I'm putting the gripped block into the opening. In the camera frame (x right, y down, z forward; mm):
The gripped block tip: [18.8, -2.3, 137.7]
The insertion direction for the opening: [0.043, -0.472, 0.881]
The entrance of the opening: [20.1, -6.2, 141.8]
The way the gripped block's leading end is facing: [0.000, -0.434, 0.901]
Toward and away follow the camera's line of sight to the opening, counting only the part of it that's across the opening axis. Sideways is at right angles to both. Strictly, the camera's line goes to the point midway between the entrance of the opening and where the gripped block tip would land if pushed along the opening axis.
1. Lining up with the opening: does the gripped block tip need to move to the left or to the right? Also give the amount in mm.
1 mm right
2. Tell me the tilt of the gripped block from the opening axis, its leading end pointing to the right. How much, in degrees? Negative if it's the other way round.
-3
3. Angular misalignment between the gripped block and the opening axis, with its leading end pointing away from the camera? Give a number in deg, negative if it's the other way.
2
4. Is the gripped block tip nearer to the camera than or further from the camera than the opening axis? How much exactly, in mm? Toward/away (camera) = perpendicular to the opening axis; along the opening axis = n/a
1 mm further
